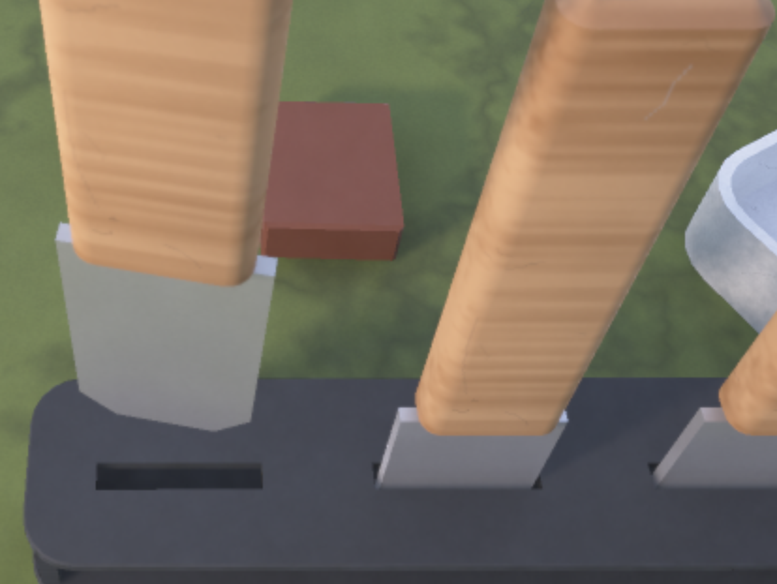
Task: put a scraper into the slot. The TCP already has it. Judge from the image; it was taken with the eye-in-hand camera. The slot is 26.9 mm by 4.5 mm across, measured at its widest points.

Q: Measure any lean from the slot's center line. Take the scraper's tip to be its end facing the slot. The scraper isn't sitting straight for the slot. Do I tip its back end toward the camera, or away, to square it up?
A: Away
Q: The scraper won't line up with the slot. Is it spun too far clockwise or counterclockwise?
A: It's spun 10.5° too far clockwise.
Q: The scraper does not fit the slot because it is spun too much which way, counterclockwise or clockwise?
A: clockwise
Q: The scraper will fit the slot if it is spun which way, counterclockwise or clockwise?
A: counterclockwise
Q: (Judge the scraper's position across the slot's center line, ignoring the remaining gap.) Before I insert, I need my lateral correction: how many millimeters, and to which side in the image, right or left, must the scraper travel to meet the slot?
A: 2 mm, right
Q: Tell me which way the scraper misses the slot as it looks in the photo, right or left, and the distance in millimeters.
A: Left, 2 millimeters
